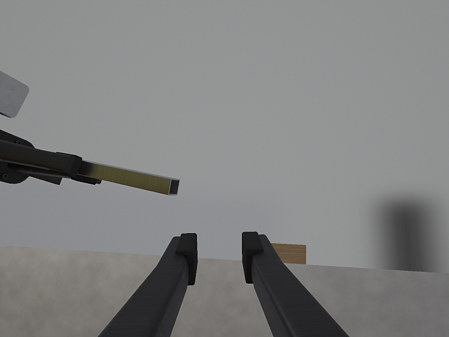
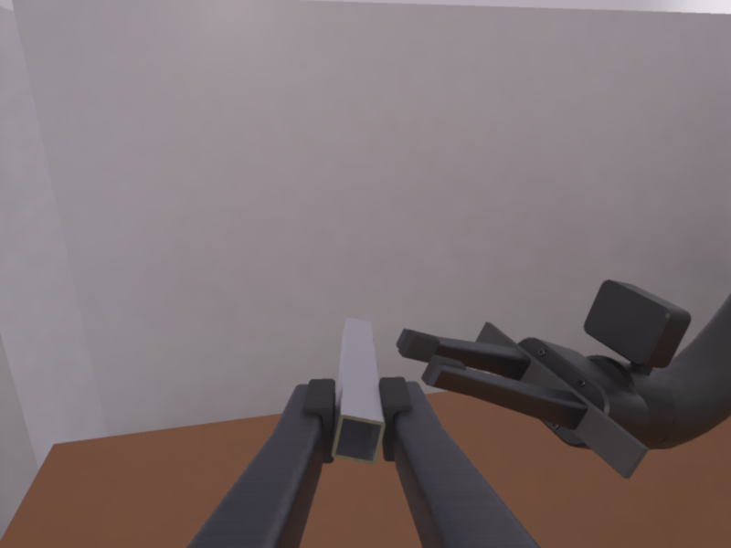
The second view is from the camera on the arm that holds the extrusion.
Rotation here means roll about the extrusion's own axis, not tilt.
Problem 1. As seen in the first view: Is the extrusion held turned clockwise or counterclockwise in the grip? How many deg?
counterclockwise, 13 degrees
